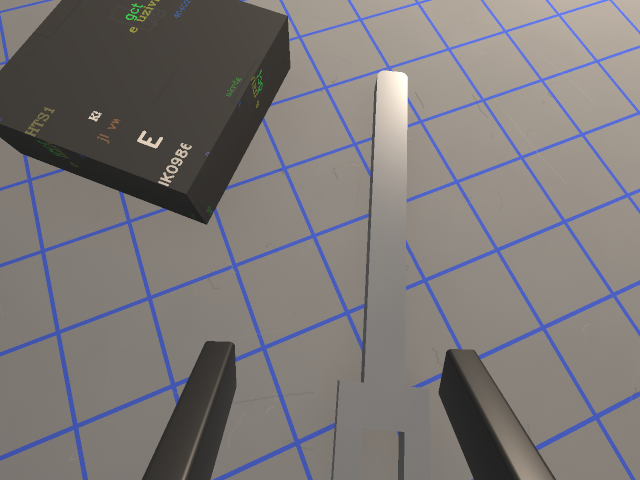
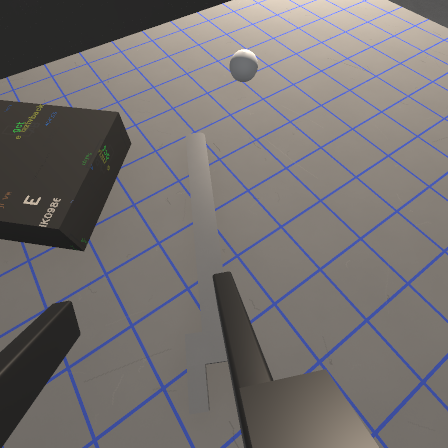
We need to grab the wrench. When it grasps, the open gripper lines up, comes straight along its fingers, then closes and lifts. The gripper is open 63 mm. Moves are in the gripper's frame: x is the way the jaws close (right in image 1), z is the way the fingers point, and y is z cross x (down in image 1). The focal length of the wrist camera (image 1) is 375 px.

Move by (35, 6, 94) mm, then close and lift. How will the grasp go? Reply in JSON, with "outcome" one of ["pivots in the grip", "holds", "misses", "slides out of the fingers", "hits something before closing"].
{"outcome": "holds"}

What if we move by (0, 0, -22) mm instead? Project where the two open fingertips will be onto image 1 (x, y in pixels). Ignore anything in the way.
(218, 422) and (468, 429)

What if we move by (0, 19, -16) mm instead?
(227, 458) and (448, 463)

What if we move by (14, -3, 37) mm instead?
(291, 298) and (449, 304)

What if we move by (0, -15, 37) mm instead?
(254, 269) and (417, 275)
